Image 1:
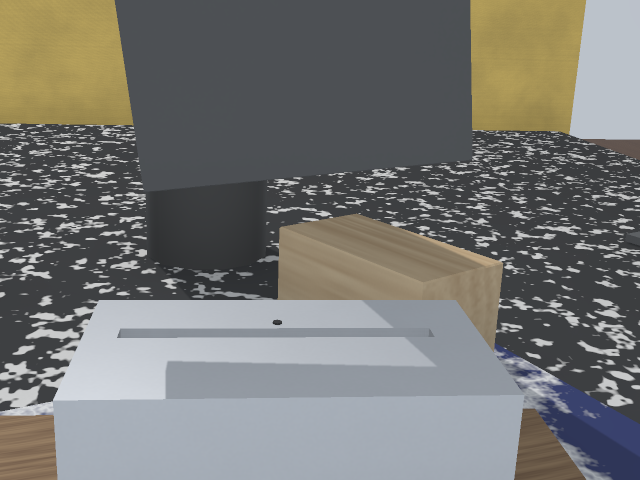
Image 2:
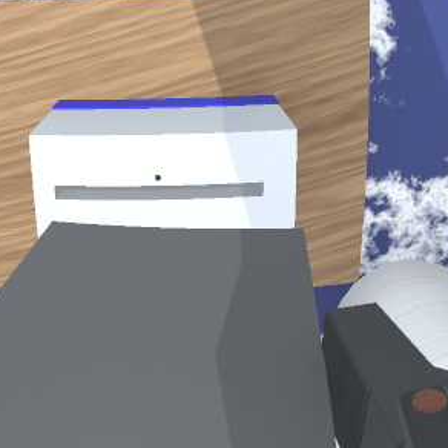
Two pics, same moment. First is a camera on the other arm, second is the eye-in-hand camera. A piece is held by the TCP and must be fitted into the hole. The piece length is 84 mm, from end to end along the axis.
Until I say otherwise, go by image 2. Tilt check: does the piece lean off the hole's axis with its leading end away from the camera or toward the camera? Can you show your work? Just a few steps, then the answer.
If it were straight, the piece would be seen about 26° from end-on
It's seen about 28° from end-on
Its tail end leans 28 - 26 = 2° away from the camera, so its leading end points toward the camera
So: Toward
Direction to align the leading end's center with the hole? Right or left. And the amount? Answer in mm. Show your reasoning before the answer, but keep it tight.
Leading end at (174, 235), hole at (158, 192)
Gap along the axis ≈ 34.1 mm
Pushed straight in, it lands at (175, 188)
Its miss has a component of 17.2 px right
Scale that way ≈ 3.19 px/mm
Offset = 17.2 / 3.19 = 5.4 mm
So: Left, 5.4 mm
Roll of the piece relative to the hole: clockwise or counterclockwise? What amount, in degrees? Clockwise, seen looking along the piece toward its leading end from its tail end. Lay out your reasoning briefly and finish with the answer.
Across its leading end, its midline runs from (53, 228) to (303, 235)
Matched to the hole, that would run from (53, 228) to (303, 235)
So it's rolled about 0°
So: 0°
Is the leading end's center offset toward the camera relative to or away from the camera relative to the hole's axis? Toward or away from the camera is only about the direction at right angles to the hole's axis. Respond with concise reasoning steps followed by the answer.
Image 2: leading end at (174, 235), hole at (158, 192)
Image 1: leading end at (309, 173), hole at (278, 332)
Let g be the gap along the axis, d the offset away from image 2's camera, and s the offset to the right in image 2
s ≈ 5.4 mm
In image 2 it looks 10.8 mm out along the axis: 0.37 g + 0.93 d - 0.04 s = 10.8
In image 1 it looks 32.0 mm out along the axis: 0.92 g - 0.39 d - 0.01 s = 32.0
Solving: g = 34.1 mm, d = -1.7 mm
So: Toward
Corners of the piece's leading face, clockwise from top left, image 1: (146, 186), (466, 155), (472, 160), (143, 192)
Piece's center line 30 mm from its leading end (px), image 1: (297, 20)
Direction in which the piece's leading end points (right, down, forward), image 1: [0.08, 0.94, 0.32]
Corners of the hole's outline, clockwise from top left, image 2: (54, 185), (263, 181), (263, 195), (55, 199)
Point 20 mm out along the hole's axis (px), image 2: (155, 218)
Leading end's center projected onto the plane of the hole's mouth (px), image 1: (304, 330)
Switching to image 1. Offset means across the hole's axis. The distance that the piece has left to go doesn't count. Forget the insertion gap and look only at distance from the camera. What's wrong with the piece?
Too far from the camera.
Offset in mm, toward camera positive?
-1.6 mm
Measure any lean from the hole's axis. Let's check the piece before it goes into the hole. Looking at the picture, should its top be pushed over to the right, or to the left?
Right
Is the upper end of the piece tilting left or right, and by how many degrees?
Left, 7 degrees
